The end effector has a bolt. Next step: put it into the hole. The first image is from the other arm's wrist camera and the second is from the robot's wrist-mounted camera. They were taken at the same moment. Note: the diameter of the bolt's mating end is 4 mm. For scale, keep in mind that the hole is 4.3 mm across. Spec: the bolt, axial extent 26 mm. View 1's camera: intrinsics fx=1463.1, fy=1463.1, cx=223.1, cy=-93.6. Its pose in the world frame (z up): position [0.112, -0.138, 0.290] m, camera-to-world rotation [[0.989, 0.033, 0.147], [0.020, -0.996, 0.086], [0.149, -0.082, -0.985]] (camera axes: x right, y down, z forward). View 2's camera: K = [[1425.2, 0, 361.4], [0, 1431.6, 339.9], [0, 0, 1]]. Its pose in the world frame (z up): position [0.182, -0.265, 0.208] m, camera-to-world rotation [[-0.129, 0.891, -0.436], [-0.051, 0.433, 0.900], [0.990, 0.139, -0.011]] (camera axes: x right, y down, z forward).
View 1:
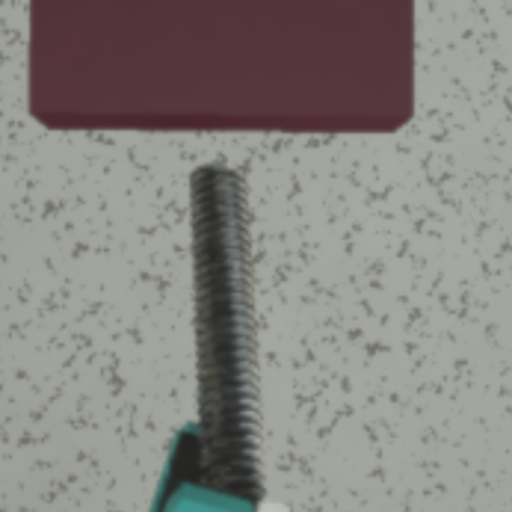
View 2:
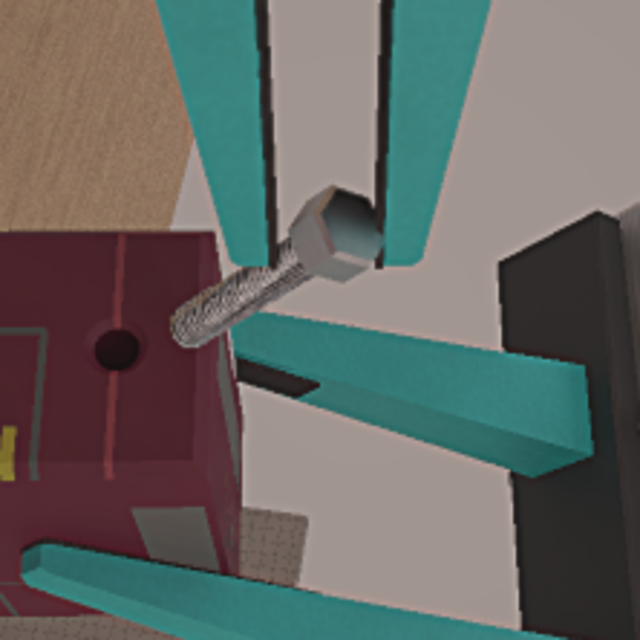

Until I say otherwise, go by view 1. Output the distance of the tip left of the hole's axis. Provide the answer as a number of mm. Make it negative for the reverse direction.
+0.4

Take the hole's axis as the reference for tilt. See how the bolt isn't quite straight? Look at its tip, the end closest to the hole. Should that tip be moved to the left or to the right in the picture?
Right

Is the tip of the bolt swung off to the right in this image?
No.

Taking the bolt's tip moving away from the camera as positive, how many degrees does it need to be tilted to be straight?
-35°

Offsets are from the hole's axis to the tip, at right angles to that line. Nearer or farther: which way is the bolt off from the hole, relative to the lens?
Nearer
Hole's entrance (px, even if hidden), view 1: (223, 121)
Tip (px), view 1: (217, 174)
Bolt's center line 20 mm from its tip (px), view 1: (232, 479)
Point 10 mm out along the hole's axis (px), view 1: (222, 261)
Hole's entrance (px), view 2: (115, 345)
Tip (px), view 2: (187, 328)
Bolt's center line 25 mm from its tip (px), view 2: (345, 229)
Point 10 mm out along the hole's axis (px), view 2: (99, 297)
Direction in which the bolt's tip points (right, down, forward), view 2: [-0.59, 0.30, 0.75]
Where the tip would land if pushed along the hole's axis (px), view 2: (190, 341)
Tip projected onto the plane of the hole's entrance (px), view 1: (218, 130)

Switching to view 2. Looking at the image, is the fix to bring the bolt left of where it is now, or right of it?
The fix is to bring it left.

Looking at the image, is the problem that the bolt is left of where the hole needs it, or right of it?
It's right of it.
